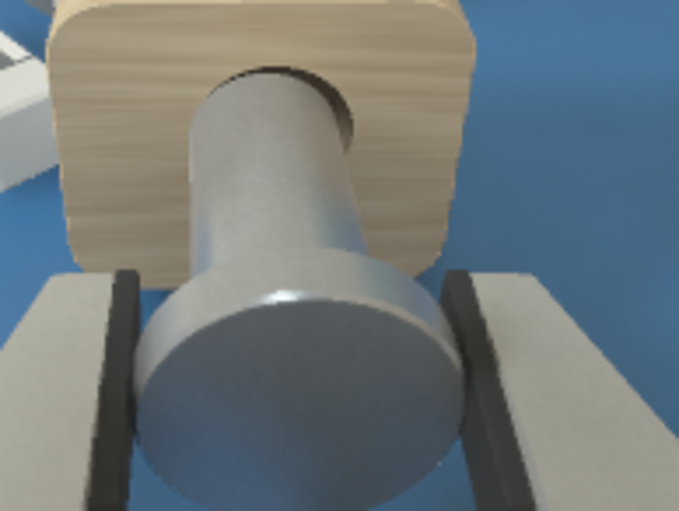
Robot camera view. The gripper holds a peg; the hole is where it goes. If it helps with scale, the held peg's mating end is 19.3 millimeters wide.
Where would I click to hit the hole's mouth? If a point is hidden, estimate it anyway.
[273, 133]

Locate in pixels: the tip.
[262, 133]

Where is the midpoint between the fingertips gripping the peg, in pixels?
[289, 297]

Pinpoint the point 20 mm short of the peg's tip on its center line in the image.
[275, 229]

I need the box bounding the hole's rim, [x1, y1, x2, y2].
[194, 66, 353, 195]

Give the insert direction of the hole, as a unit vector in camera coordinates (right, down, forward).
[-0.01, -0.58, 0.82]

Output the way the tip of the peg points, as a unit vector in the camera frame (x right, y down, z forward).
[-0.03, -0.54, 0.84]

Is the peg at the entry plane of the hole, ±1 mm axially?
yes

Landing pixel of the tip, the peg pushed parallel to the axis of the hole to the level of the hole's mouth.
[262, 130]

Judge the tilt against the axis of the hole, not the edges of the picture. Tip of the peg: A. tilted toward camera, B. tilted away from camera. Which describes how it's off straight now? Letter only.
B

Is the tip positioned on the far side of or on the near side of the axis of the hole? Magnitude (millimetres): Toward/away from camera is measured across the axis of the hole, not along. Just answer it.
1 mm to the near side

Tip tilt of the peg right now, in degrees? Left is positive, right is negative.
+2°

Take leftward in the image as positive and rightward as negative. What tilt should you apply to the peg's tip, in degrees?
-2°
